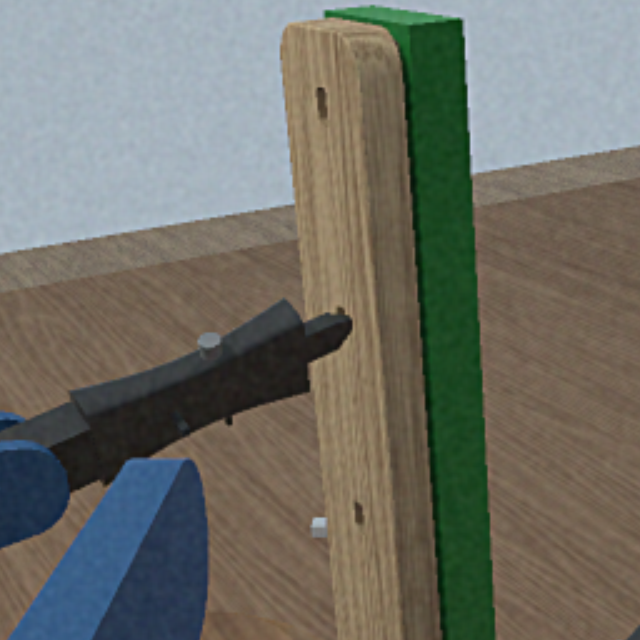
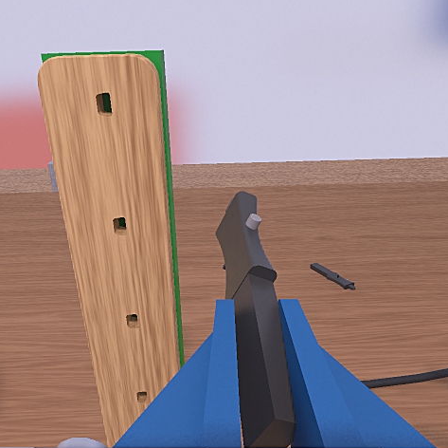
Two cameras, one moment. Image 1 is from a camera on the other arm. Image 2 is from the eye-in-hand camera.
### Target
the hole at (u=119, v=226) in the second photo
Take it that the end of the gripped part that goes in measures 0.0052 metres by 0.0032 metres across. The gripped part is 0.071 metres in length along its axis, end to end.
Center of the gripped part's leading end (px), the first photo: [350, 322]
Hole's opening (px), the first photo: [341, 323]
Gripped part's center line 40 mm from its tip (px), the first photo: [74, 445]
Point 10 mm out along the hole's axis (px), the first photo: [282, 335]
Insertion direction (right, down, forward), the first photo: [0.89, -0.22, 0.39]
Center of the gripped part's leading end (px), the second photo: [232, 201]
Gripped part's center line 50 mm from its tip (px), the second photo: [257, 336]
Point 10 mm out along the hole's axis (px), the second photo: [112, 239]
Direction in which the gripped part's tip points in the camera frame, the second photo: [-0.05, -0.66, 0.75]
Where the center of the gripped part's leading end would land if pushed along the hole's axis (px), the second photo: [232, 188]
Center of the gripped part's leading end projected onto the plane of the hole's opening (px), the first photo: [430, 306]

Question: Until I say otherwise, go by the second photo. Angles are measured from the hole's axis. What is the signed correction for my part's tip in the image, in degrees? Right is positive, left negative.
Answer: 7.6°

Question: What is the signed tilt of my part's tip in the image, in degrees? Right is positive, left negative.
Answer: -7.6°

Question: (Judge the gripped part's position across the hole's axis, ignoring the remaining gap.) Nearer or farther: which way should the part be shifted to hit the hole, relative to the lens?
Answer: Farther

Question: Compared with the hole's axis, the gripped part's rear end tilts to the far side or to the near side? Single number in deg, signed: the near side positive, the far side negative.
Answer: -9.5

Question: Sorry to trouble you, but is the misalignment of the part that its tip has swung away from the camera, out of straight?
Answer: No

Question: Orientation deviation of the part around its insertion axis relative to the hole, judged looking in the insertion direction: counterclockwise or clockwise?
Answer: clockwise

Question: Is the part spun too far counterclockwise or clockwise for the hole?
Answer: Clockwise

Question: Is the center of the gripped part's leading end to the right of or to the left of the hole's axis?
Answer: Right

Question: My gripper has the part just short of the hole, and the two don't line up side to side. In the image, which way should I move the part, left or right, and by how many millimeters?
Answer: Left, 28.6 mm

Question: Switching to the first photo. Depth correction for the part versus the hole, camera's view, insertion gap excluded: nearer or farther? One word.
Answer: farther

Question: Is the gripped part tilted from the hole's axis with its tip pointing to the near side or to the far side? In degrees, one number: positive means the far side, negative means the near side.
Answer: 0.4
